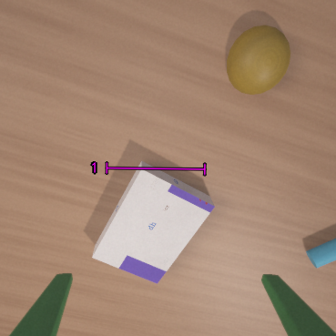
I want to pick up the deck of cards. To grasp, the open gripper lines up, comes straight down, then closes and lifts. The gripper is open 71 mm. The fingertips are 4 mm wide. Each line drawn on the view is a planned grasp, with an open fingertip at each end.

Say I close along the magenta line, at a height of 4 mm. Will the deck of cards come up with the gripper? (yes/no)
no
